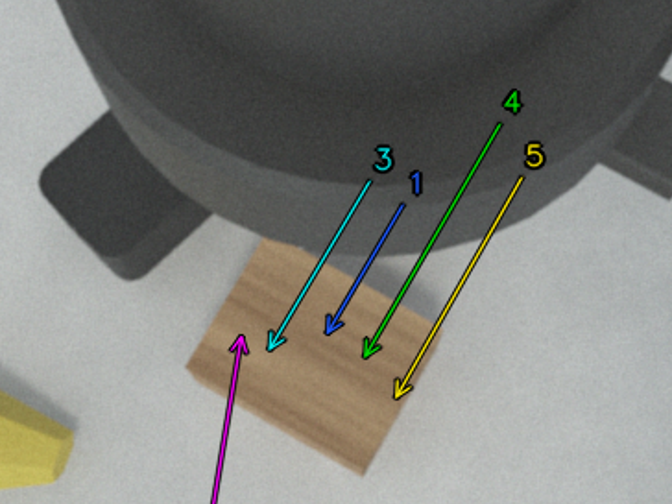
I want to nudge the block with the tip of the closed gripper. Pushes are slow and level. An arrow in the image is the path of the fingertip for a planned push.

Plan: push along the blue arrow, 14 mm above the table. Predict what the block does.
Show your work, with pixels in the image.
The push goes from (402, 205) to (327, 332).
In the image, it goes mostly down.
The center of mass is at (316, 356).
The push's line passes through the center of mass.
Pushing down, through the center of mass, slides it with almost no turn.
Answer: It slides along with almost no turn.
